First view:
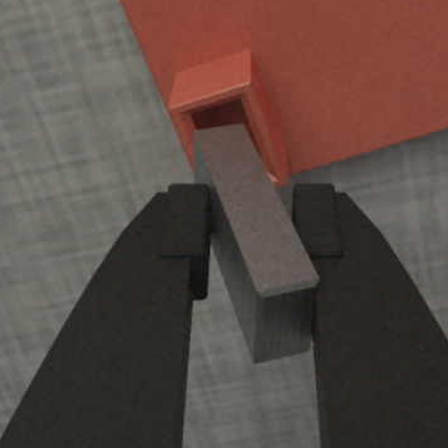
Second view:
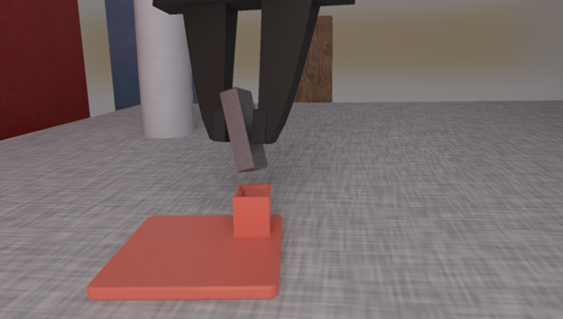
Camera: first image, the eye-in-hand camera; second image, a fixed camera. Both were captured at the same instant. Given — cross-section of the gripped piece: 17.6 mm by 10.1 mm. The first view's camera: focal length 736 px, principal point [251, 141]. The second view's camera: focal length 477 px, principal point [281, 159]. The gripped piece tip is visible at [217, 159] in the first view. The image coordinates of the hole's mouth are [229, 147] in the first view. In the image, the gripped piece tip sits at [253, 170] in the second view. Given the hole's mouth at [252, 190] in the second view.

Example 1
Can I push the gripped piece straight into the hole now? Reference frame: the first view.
Not yet. Swing the gripped piece's tail end 18° left and 10° to the near side, pivoting on its tip. Twist it 19° counterclockwise, as seen from its tail end. Move the gripped piece 2.5 mm right and 3.2 mm to the far side. Then push it straight in.
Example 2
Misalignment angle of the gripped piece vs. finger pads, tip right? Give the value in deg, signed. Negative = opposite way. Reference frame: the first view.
-17
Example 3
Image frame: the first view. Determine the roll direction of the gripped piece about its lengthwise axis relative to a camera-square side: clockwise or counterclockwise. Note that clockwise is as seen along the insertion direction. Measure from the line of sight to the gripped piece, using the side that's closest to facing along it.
clockwise
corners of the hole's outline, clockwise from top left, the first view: [189, 117], [240, 101], [268, 176], [219, 190]
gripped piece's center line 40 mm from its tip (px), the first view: [279, 309]
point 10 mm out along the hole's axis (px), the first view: [228, 168]
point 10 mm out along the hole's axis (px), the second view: [252, 172]
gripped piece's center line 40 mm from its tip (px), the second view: [236, 97]
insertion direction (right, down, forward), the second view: [0.02, 0.98, 0.22]
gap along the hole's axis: 12.3 mm
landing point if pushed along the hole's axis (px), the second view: [254, 192]
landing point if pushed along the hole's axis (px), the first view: [219, 133]
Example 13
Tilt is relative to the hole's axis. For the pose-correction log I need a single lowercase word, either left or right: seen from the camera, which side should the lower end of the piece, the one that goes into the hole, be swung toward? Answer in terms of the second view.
left
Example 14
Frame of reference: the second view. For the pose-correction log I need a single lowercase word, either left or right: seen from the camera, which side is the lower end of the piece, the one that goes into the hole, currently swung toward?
right
